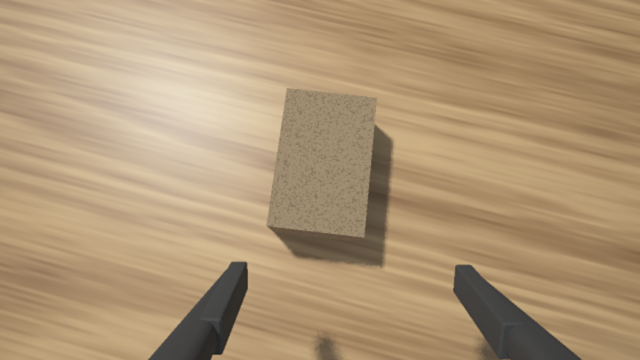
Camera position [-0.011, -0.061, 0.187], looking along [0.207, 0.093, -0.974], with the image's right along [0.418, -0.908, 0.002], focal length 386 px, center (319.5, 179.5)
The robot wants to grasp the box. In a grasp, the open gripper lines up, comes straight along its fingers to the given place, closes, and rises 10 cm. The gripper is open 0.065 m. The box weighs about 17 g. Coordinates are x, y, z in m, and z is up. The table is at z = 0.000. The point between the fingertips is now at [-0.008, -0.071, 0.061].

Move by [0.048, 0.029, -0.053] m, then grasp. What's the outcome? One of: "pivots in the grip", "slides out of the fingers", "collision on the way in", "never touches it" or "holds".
holds

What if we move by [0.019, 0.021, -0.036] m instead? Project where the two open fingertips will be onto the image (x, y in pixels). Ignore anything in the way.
[238, 211] and [392, 213]

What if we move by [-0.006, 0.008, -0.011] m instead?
[225, 280] and [414, 283]
